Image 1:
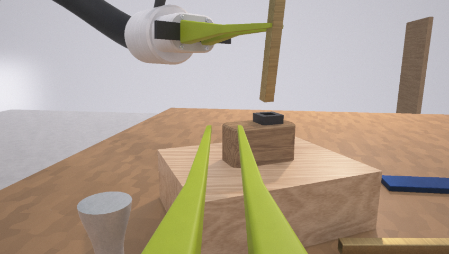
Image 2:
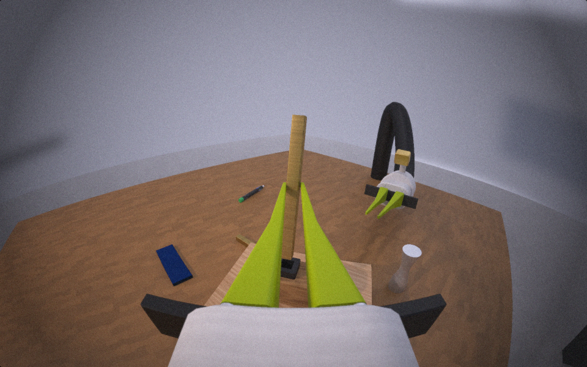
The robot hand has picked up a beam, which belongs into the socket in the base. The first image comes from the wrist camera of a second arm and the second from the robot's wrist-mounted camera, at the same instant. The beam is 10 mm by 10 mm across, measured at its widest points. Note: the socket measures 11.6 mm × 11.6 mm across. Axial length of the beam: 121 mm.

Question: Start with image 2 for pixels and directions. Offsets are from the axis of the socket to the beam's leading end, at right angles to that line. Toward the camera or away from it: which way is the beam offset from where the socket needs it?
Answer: Toward
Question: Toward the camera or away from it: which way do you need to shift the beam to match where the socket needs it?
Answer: Away
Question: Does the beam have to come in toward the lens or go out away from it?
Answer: out
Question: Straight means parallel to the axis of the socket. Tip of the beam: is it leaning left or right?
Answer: Left.
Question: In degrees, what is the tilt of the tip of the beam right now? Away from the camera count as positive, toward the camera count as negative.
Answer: -10°
